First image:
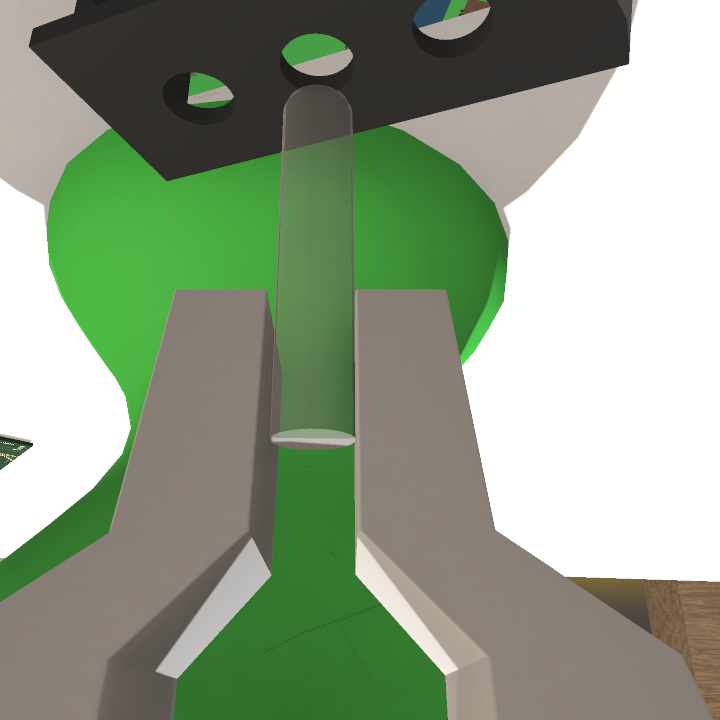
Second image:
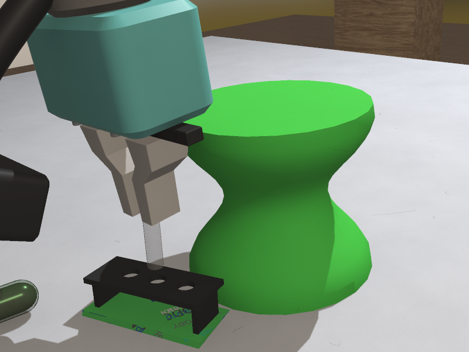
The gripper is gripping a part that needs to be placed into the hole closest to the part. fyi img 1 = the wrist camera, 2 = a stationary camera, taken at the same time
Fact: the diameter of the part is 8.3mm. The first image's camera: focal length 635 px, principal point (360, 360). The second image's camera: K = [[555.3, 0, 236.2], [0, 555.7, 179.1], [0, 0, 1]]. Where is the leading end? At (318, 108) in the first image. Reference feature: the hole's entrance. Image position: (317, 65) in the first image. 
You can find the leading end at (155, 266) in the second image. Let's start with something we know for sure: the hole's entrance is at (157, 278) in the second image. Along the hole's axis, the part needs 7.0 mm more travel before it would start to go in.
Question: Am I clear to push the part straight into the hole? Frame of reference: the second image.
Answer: Yes. It's lined up and straight, so push it straight in.
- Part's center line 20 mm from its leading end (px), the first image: (315, 251)
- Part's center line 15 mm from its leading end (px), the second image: (153, 239)
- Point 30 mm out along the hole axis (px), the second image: (152, 225)
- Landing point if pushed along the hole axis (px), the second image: (156, 278)
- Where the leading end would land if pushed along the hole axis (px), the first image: (319, 64)
